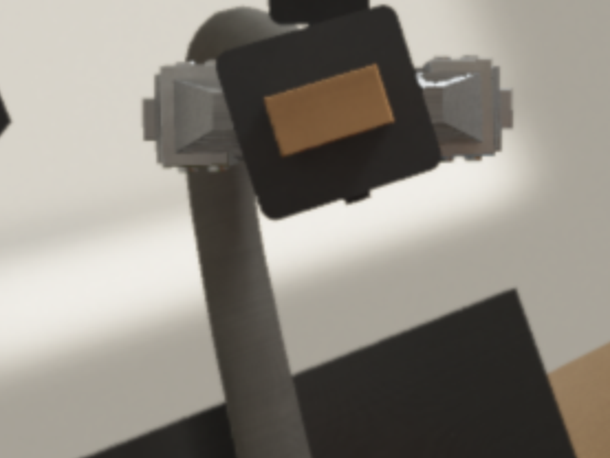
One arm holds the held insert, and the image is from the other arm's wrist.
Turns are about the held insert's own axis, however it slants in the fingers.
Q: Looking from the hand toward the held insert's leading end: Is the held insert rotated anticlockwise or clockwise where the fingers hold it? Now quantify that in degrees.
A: Clockwise, 16 degrees

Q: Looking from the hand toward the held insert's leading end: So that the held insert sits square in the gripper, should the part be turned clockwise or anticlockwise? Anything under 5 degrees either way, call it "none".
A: Anticlockwise

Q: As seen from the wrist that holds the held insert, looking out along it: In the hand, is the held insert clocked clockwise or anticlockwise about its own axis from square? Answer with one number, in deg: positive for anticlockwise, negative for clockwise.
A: -16
